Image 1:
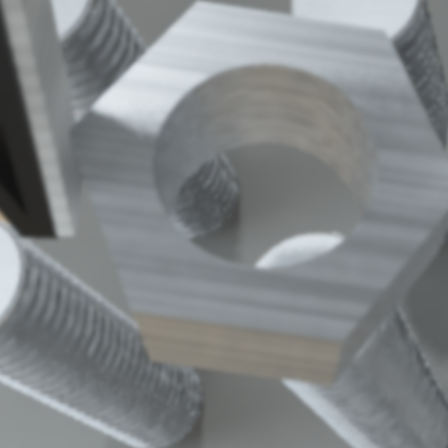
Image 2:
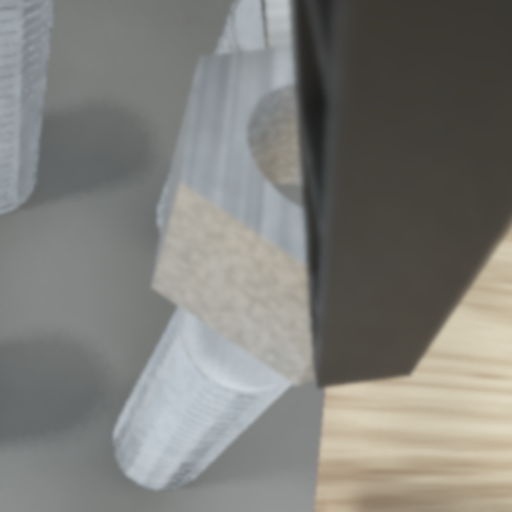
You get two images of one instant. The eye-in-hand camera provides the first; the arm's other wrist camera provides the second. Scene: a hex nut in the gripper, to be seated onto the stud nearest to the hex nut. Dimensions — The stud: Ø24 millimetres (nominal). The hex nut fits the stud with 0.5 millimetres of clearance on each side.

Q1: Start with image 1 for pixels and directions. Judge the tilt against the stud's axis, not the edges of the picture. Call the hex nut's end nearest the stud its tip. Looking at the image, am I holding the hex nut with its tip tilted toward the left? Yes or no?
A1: Yes

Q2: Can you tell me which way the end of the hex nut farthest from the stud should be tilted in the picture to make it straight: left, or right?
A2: Left

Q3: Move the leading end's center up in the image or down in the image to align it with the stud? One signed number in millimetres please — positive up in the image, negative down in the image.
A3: -0.1

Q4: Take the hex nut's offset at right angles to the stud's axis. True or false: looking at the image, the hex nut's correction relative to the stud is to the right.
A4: False

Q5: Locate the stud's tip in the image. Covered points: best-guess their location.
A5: x=311, y=300

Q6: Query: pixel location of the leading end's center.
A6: x=266, y=229

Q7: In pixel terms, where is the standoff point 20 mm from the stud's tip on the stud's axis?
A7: x=277, y=255

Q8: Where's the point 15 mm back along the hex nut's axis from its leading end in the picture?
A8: x=266, y=181

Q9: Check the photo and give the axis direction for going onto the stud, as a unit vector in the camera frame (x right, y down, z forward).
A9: [0.20, 0.37, 0.91]

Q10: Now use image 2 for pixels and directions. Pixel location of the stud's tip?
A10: x=251, y=322

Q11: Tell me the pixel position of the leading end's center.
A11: x=300, y=250

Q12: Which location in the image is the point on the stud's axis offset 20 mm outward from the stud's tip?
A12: x=283, y=280

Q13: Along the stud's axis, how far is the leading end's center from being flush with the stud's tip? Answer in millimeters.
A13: 29.2 mm

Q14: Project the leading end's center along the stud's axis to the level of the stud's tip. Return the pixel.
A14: x=251, y=317

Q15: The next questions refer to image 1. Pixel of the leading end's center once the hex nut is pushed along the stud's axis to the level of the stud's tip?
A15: x=317, y=299
